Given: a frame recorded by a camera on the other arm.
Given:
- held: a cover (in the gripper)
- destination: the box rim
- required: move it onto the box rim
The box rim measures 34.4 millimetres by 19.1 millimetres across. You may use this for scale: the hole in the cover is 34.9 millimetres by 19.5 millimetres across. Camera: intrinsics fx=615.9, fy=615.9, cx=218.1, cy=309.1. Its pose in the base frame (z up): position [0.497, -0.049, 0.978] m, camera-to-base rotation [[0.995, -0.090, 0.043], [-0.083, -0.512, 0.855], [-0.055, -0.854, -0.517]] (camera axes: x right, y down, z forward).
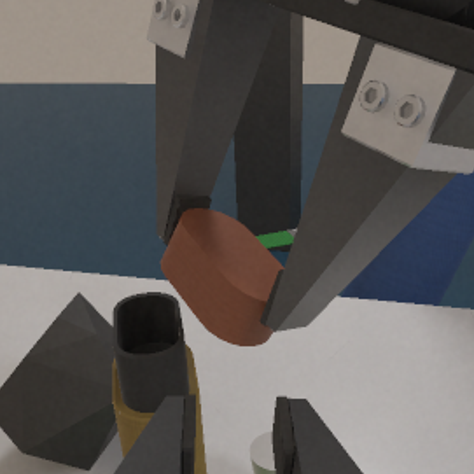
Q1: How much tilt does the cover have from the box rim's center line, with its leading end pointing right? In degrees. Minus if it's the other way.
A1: -26.6
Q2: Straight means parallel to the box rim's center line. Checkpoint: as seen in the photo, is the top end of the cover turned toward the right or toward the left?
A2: right
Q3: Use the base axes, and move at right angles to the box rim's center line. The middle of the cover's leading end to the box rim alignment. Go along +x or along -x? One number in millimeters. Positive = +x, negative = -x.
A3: -19.0
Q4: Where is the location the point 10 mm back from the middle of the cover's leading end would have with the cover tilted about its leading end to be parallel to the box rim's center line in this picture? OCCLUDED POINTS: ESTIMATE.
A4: (212, 263)
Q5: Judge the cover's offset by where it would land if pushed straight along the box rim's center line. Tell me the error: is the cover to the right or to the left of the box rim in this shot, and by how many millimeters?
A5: To the right, 18.9 millimeters
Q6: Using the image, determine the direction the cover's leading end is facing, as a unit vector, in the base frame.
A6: [-0.45, 0.12, -0.88]
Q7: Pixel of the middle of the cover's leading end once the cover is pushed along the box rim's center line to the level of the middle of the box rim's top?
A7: (216, 322)
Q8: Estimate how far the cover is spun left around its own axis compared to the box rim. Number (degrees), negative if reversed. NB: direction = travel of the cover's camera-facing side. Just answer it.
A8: -29.3
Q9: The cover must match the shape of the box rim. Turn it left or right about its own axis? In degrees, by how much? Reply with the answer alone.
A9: 29.3° left
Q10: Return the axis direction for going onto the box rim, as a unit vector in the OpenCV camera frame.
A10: [0.06, 0.85, 0.52]
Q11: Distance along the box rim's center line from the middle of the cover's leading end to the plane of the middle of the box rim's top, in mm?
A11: 8.1 mm
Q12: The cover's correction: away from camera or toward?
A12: Away from the camera.
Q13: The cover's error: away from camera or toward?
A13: Toward the camera.
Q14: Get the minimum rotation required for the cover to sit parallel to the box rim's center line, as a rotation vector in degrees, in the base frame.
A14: [-7, -27, 0]
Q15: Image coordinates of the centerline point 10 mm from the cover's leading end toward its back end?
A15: (230, 267)
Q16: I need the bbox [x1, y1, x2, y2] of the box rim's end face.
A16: [112, 292, 184, 358]
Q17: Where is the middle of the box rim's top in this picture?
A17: (147, 322)
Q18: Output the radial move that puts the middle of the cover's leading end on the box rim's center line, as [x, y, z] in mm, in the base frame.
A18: [-19.0, 2.9, 0.0]
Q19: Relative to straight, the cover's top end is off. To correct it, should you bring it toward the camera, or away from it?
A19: away
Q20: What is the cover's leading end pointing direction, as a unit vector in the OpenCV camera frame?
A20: [-0.41, 0.73, 0.54]
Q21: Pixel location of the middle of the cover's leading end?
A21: (214, 296)
